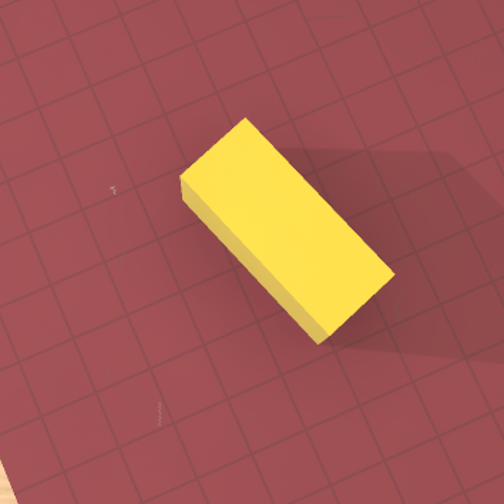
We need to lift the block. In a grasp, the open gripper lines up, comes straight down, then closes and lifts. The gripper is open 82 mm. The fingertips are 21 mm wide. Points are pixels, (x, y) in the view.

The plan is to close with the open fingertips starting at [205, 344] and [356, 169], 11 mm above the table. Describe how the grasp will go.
It's held firmly, and lifts cleanly.
